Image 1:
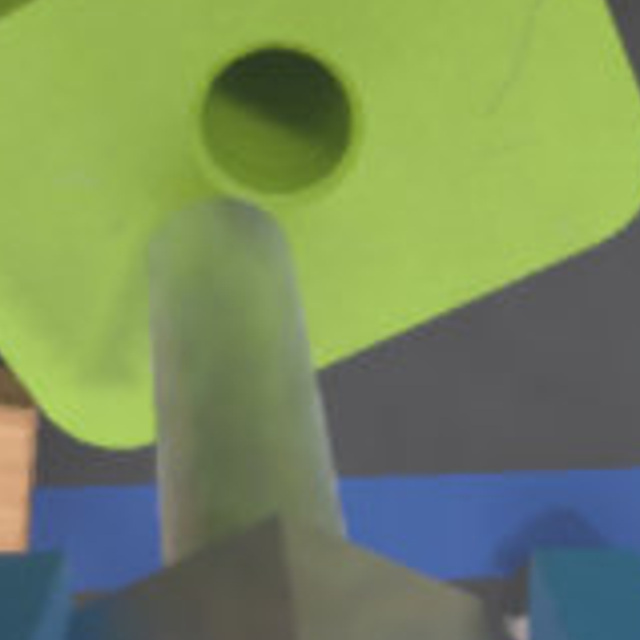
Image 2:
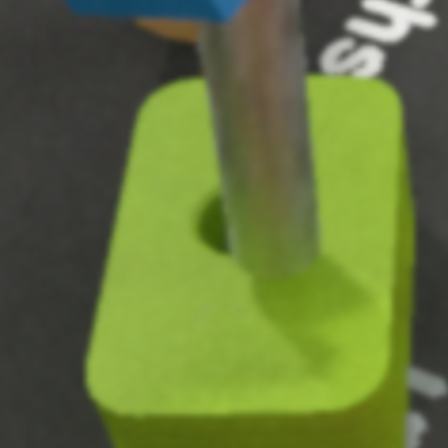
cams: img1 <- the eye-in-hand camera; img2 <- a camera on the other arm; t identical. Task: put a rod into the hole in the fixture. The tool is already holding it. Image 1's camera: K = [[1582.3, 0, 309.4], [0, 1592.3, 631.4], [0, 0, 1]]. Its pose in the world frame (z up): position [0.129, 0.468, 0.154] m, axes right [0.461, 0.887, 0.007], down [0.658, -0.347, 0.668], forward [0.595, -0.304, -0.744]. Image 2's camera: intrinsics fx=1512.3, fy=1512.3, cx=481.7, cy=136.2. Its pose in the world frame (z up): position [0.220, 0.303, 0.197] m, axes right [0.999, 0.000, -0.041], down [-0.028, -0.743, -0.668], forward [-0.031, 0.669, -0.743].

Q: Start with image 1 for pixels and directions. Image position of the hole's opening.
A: (276, 128)

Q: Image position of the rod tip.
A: (218, 255)

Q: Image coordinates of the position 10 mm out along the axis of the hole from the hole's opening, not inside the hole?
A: (275, 183)

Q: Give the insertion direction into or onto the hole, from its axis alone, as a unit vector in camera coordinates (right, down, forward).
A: [-0.01, -0.67, 0.74]

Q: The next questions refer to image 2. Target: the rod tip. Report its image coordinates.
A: (277, 252)

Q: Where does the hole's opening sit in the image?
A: (241, 216)

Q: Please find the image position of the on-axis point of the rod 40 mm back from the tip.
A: (249, 28)

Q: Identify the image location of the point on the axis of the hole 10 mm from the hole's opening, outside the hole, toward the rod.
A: (229, 171)

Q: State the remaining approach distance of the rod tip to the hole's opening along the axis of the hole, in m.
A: 0.0031 m

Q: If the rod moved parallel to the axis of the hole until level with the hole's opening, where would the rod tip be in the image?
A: (280, 266)

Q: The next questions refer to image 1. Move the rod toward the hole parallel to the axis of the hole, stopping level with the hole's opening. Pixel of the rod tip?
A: (219, 237)

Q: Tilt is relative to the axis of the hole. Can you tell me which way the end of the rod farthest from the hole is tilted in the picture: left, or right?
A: Right

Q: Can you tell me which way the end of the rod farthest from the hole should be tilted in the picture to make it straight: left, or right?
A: Left

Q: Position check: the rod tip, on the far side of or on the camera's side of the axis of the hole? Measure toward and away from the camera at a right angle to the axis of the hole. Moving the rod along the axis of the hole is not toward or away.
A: far side

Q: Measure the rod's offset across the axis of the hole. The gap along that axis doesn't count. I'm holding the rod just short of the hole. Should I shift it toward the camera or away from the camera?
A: I should shift it toward the camera.

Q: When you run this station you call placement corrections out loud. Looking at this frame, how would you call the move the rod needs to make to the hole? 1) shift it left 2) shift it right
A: 2

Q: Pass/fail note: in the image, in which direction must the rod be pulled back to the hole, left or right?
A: Right

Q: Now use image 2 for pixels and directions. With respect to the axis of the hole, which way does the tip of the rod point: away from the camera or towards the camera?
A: towards

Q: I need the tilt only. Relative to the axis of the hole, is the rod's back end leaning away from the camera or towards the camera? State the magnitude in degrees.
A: away, 4 degrees
